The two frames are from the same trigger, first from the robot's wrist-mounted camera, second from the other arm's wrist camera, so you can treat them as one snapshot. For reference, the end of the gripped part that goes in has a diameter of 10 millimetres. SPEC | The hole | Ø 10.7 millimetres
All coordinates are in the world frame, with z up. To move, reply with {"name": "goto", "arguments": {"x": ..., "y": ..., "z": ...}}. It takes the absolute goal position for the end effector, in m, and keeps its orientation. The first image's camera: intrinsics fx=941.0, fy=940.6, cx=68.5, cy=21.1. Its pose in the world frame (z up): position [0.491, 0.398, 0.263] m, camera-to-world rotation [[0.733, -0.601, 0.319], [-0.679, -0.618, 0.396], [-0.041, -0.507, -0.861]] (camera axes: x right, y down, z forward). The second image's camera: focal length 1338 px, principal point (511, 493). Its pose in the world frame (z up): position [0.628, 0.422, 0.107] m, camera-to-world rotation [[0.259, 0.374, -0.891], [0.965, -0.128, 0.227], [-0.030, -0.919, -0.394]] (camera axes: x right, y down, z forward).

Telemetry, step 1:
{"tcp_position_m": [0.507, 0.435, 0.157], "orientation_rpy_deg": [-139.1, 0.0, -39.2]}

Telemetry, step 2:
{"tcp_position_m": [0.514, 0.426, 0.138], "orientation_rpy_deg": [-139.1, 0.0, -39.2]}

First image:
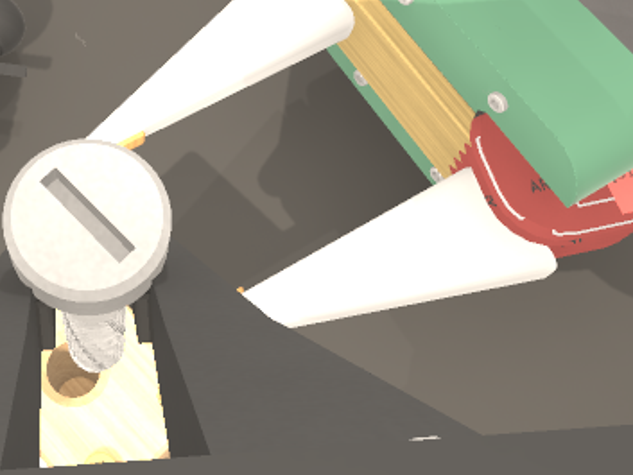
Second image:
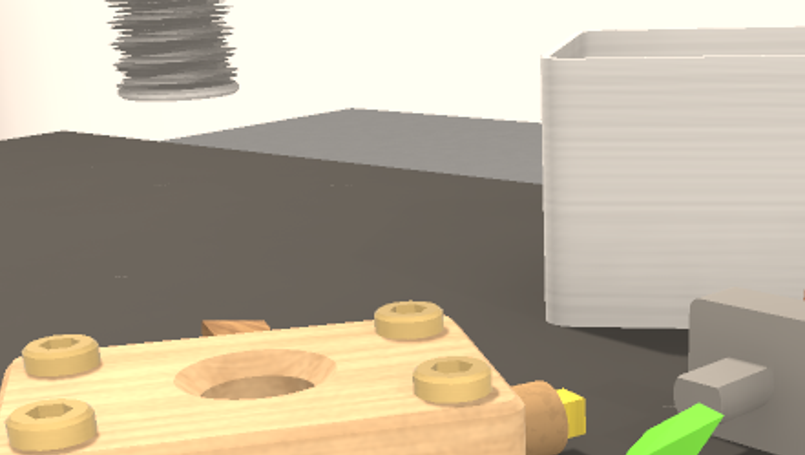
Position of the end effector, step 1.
[0.507, 0.435, 0.157]
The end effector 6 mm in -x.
{"name": "goto", "arguments": {"x": 0.508, "y": 0.426, "z": 0.138}}
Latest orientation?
[-139.1, 0.0, -39.2]
